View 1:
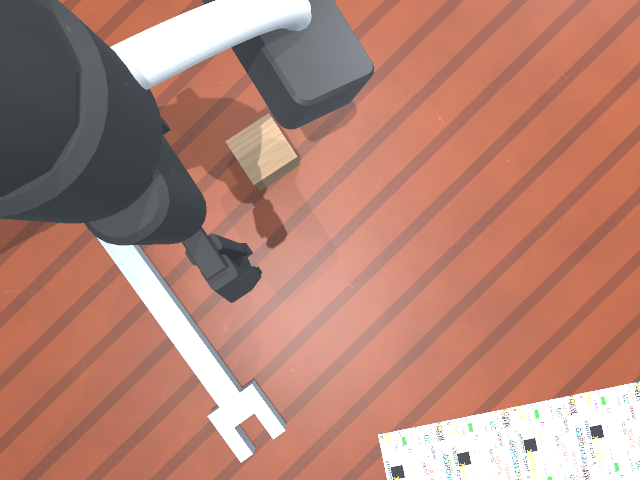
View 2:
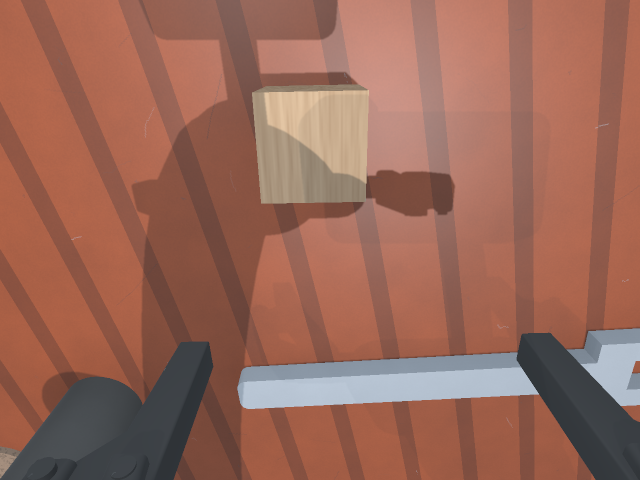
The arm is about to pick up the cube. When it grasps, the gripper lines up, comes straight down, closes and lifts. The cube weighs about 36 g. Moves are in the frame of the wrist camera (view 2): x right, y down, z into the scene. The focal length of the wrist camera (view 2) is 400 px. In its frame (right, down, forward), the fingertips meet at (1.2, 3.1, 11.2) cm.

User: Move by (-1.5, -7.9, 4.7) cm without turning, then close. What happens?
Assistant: It's held firmly, and lifts cleanly.
